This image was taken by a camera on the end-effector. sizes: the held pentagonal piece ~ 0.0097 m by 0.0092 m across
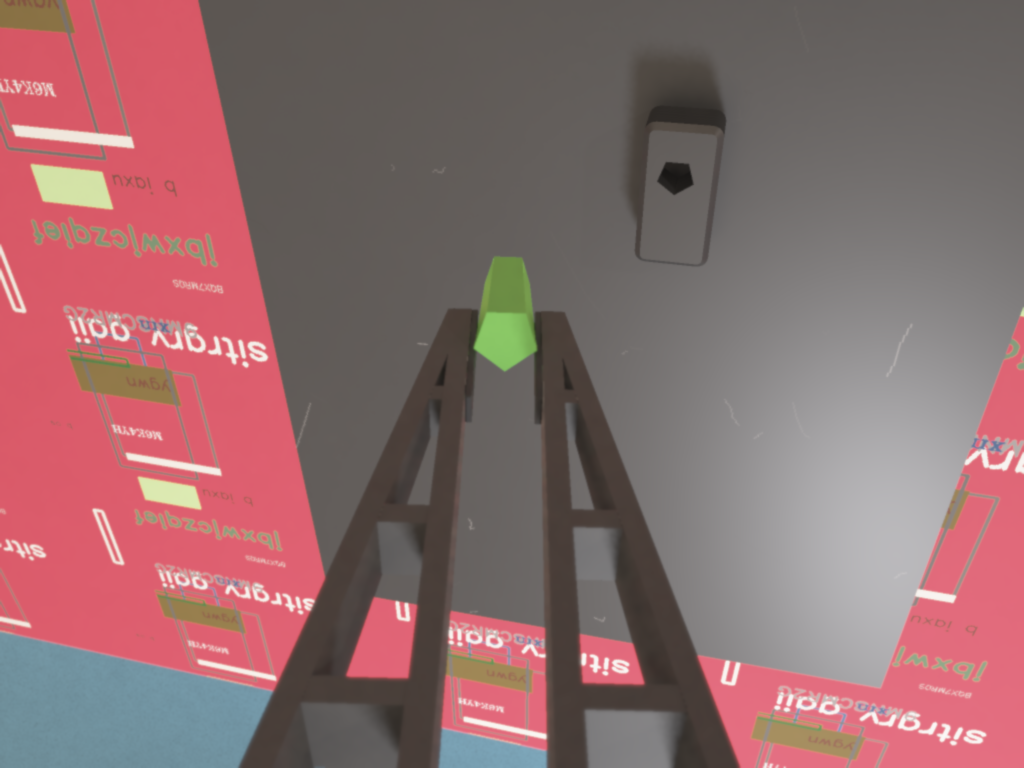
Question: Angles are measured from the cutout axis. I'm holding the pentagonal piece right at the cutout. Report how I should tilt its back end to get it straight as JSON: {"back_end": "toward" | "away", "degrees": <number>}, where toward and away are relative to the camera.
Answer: {"back_end": "away", "degrees": 24}

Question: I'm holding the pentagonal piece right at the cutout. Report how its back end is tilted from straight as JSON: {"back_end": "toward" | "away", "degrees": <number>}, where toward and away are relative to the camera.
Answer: {"back_end": "toward", "degrees": 24}

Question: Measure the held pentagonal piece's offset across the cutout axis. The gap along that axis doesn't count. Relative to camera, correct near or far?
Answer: Far

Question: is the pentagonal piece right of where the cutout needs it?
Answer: no

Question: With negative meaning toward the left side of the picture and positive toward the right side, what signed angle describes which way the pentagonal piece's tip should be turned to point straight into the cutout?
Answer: +7°

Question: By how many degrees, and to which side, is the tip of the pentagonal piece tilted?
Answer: 7° to the left
